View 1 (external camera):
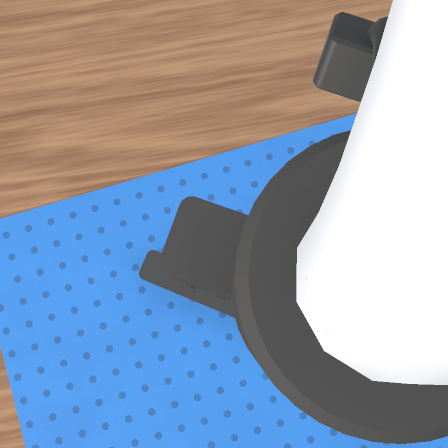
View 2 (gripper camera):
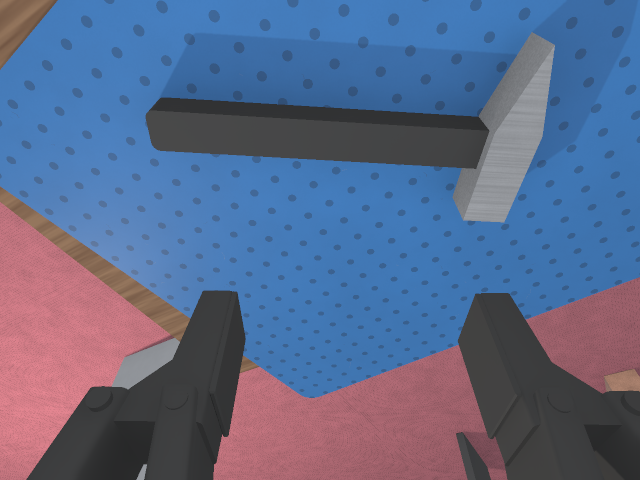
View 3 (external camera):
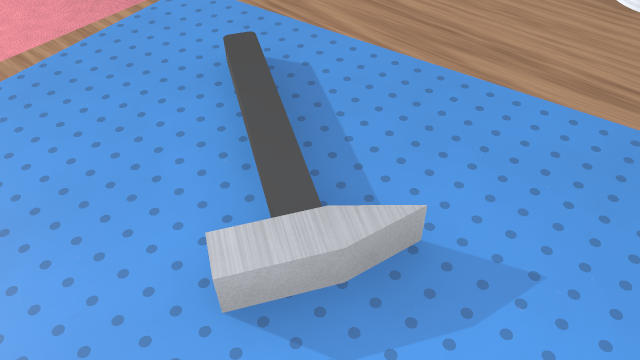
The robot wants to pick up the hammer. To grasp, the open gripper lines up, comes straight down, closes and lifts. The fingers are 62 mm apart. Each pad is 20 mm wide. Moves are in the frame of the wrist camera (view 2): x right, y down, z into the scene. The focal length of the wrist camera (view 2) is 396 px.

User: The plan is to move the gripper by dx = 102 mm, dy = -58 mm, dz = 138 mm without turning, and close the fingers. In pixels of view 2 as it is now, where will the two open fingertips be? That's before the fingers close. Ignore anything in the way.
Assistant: [449, 180] and [548, 181]

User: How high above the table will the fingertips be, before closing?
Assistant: 4 mm

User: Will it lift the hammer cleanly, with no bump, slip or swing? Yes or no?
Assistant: Yes
